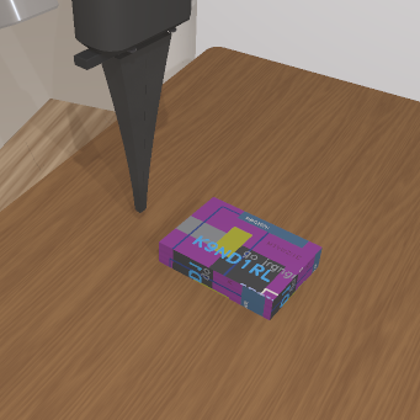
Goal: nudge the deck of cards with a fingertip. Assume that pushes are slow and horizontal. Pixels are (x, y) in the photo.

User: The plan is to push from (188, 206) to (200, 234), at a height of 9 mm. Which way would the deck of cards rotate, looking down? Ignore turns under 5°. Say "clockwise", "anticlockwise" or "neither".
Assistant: anticlockwise
